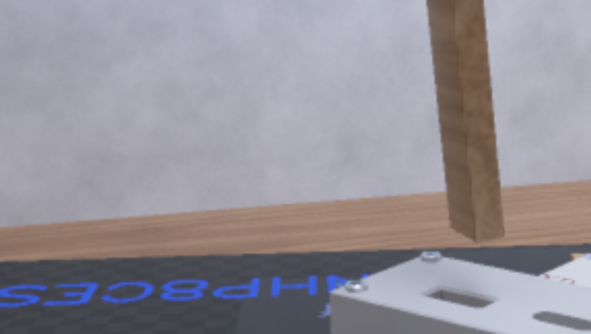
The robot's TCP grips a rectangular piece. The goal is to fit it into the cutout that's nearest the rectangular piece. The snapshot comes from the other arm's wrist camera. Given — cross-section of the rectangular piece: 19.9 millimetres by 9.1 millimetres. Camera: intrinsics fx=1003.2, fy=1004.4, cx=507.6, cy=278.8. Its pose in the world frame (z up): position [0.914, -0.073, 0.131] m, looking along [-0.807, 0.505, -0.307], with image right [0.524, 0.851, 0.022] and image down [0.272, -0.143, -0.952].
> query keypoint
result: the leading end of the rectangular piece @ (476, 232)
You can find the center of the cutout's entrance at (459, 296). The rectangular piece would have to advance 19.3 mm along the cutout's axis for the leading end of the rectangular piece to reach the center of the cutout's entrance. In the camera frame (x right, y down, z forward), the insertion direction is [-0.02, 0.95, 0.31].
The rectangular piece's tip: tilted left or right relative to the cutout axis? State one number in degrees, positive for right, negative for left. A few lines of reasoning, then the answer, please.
Tip at (476, 232)
50 mm back along its center line: (459, 56)
If it were straight, that would be at (479, 55)
The difference has a component of 19.5 px left
At about 3.67 px/mm, that's 19.5 / 3.67 = 5.3 mm
Its rear end leans asin(5.3 / 50) = 6° that way, so its tip points right
Answer: 6

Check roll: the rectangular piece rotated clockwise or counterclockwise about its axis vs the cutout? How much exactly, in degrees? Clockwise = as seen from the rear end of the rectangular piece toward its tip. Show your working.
Across its tip, its midline runs from (463, 235) to (489, 230)
Matched to the cutout, that would run from (469, 236) to (484, 229)
So it's rolled about 33° clockwise
Answer: clockwise, 33°

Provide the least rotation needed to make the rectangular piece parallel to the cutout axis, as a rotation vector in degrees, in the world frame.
[-5, 3, 0]

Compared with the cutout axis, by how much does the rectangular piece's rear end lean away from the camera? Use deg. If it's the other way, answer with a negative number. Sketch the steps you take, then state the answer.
If it were straight, the rectangular piece would be seen about 75° from end-on
It's seen about 75° from end-on
Its rear end leans 75 - 75 = 0°
Answer: 0

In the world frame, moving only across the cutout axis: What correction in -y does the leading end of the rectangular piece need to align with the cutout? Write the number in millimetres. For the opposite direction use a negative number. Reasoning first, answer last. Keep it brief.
Move right ≈ -4.8 mm, along [0.49, 0.87, 0.00]
Move away from the camera ≈ -0.7 mm, along [-0.87, 0.49, 0.00]
y: -4.8 × 0.87 + -0.7 × 0.49 = -4.5 mm
Answer: 4.5

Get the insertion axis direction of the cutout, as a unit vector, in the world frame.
[0.00, 0.00, -1.00]

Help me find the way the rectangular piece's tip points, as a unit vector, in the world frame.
[0.05, 0.09, -0.99]
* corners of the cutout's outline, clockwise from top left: (422, 294), (440, 286), (497, 299), (479, 307)
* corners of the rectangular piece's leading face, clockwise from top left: (451, 228), (476, 223), (503, 237), (477, 242)
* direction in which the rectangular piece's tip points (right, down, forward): [0.08, 0.95, 0.31]
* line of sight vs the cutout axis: 71°
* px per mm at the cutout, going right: 3.4
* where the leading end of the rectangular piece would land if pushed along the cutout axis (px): (476, 296)
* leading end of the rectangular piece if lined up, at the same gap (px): (460, 233)
